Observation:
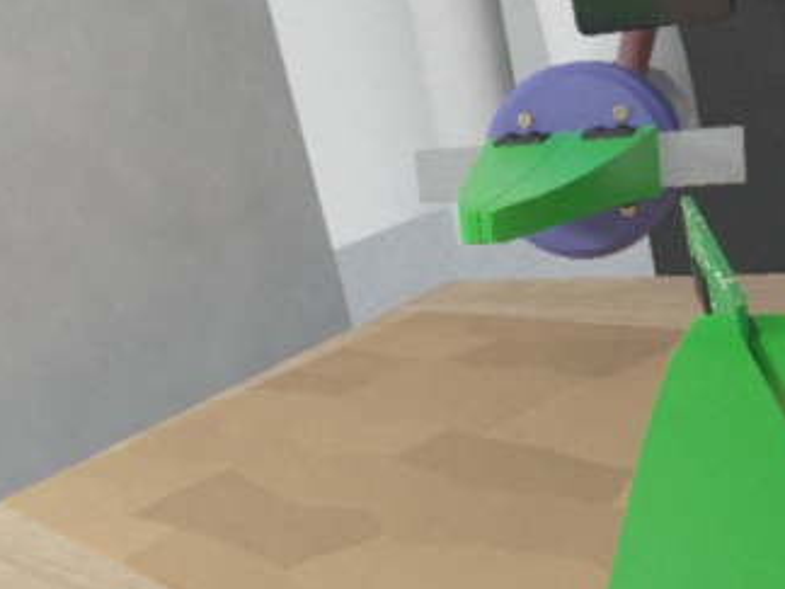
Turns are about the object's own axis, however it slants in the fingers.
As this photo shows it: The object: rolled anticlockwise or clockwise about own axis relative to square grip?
anticlockwise
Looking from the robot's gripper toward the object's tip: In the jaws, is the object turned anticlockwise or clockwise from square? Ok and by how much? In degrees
10 degrees anticlockwise
